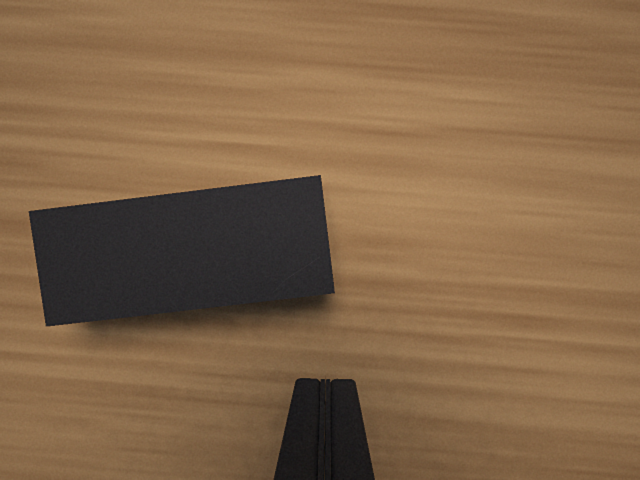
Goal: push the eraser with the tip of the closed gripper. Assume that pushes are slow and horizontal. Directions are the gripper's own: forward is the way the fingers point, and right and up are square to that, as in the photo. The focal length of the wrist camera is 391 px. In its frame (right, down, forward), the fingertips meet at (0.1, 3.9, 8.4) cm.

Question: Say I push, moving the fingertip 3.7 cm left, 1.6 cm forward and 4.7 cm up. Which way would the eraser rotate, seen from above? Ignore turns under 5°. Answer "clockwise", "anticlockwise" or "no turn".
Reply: anticlockwise

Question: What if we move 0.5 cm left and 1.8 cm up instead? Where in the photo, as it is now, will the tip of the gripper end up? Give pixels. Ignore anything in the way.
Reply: (300, 353)

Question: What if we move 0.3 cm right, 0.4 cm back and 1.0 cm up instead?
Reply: (338, 399)
